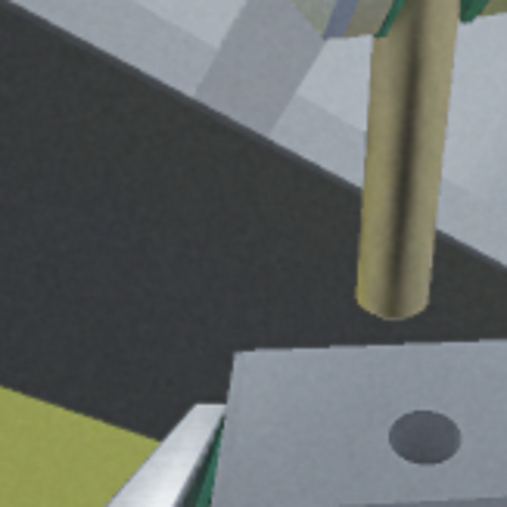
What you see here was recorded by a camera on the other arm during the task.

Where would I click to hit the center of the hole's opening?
(425, 436)
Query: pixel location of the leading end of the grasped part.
(391, 302)
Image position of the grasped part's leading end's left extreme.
(363, 300)
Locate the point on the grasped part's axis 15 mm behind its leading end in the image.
(404, 153)
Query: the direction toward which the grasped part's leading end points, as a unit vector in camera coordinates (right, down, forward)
[-0.07, 0.89, 0.44]
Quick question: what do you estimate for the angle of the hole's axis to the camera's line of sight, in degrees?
45
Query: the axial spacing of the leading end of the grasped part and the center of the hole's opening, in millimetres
11.4
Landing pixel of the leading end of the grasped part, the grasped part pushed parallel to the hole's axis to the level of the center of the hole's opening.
(390, 396)
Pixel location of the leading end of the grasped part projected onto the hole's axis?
(429, 339)
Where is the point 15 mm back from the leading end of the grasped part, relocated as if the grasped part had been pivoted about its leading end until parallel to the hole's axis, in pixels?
(393, 155)
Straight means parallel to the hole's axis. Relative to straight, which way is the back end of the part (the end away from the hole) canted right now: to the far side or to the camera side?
Far side
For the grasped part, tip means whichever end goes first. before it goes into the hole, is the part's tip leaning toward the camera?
yes
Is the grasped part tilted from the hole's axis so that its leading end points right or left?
Left
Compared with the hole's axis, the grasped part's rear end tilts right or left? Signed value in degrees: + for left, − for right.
-4
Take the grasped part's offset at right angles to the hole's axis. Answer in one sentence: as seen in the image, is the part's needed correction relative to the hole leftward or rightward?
Its needed correction is rightward.
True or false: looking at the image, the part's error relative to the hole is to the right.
False
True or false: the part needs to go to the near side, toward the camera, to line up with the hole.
True
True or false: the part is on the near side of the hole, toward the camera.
False
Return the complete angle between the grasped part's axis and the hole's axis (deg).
4
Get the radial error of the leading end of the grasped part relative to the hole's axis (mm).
6.2
